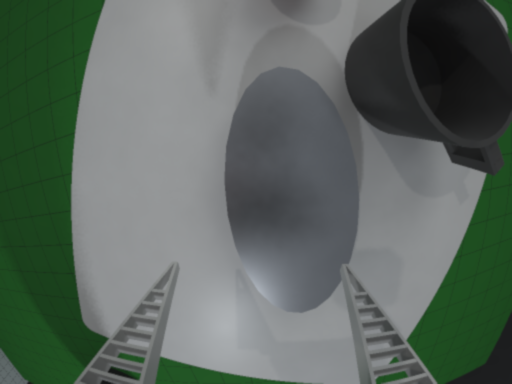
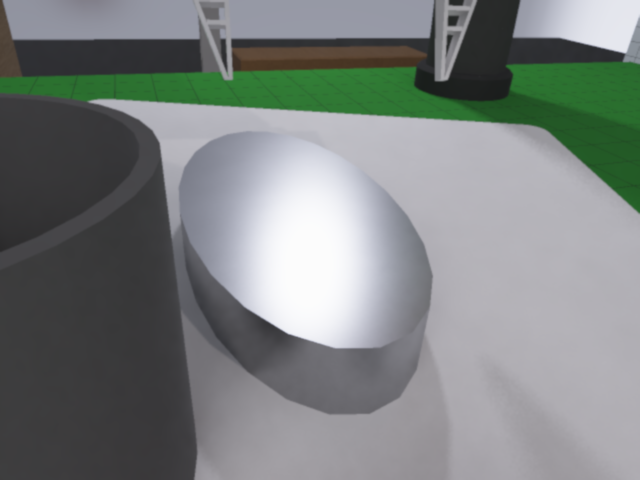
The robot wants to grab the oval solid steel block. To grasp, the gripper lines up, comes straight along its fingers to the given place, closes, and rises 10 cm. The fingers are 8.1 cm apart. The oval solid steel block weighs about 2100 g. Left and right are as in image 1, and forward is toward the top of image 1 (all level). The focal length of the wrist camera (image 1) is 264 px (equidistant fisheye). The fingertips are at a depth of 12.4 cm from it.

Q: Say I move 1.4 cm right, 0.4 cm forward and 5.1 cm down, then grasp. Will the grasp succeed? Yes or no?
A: No

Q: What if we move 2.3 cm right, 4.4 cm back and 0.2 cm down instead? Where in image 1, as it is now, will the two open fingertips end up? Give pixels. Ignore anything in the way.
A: (229, 329) and (364, 324)

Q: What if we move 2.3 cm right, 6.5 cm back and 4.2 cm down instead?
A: (236, 311) and (343, 309)
